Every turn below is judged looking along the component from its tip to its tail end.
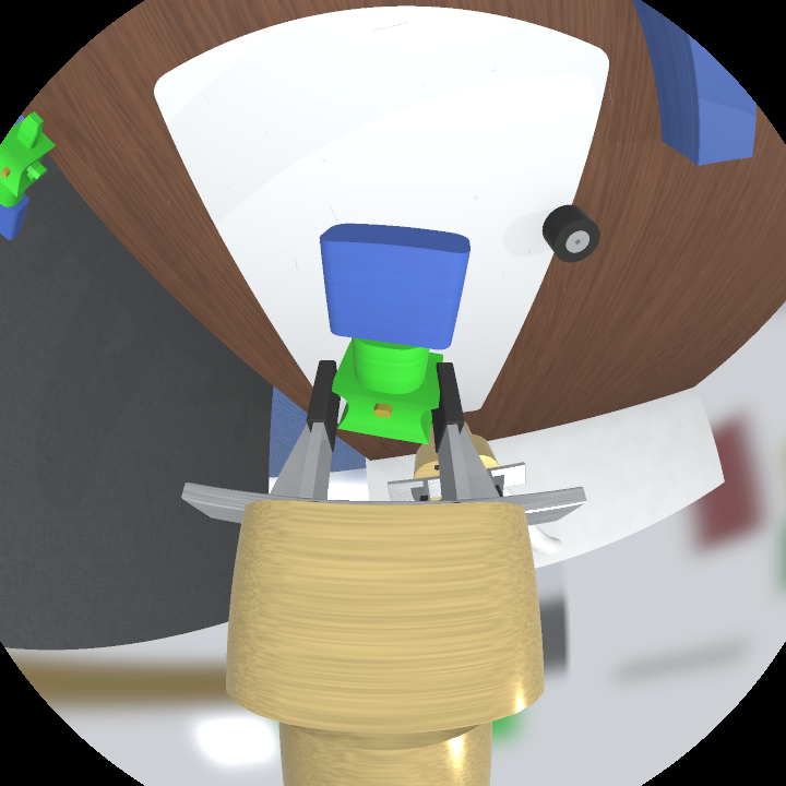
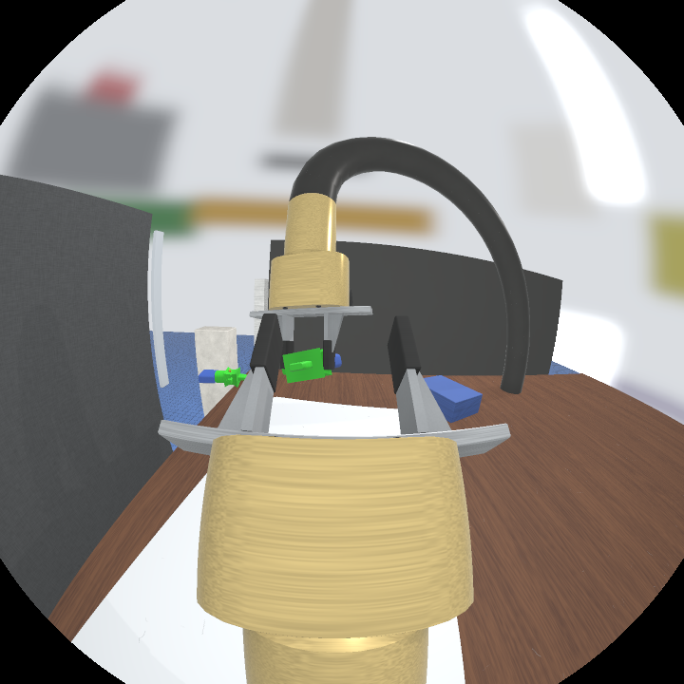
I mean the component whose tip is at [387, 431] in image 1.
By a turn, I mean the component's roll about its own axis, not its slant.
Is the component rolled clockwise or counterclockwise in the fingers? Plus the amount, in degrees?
10.8° counterclockwise
